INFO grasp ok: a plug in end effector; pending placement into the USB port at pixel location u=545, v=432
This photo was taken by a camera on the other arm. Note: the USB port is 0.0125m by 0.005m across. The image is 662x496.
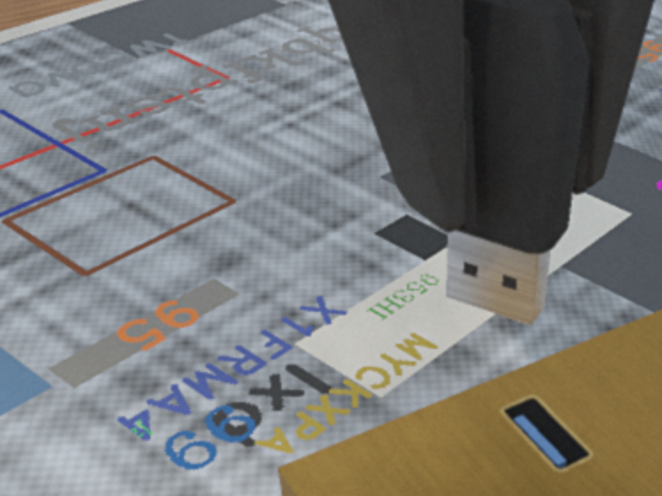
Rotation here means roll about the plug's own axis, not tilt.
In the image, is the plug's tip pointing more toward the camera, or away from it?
away

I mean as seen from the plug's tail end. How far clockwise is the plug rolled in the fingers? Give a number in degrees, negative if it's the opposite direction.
-31.4

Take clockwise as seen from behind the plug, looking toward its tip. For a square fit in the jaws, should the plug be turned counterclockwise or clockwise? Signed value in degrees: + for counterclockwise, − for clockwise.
-31.4

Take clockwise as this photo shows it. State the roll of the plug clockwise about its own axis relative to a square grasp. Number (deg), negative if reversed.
-31.4

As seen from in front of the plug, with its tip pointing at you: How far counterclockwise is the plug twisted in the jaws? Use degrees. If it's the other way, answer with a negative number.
-31.4
